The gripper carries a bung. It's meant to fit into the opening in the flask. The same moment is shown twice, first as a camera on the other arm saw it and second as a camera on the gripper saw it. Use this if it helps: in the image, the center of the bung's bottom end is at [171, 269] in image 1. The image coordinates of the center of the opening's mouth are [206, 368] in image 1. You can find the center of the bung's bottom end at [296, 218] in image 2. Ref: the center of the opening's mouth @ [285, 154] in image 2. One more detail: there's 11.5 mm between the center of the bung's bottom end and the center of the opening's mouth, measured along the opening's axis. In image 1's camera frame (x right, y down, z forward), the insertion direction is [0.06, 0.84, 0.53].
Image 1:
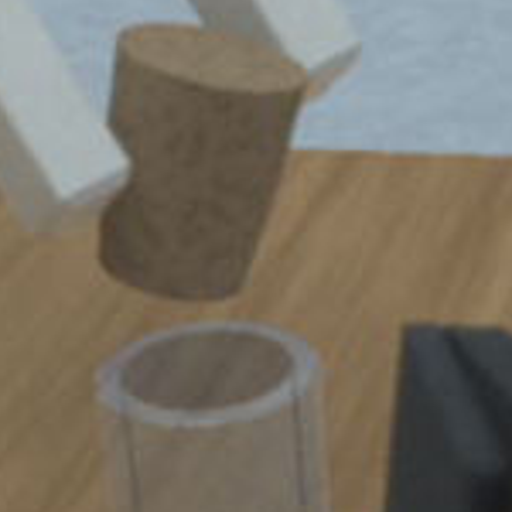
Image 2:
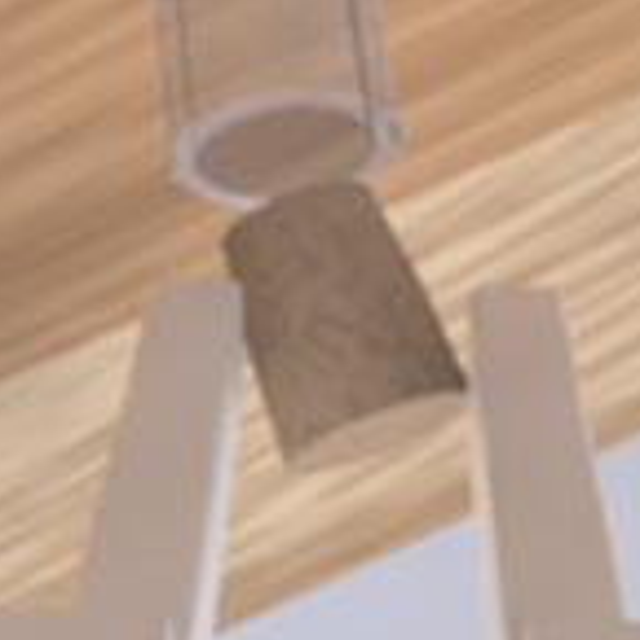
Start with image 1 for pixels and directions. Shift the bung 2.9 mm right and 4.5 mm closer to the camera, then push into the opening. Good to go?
No. Swing the bung's rear end 16 deg left, pivoting on its leading end. Then make that move, and guide it straight in.
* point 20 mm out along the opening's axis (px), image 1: [190, 215]
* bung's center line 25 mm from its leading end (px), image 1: [210, 69]
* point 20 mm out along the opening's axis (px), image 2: [305, 306]
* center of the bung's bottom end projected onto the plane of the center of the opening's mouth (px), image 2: [284, 131]
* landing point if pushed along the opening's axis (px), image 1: [181, 355]
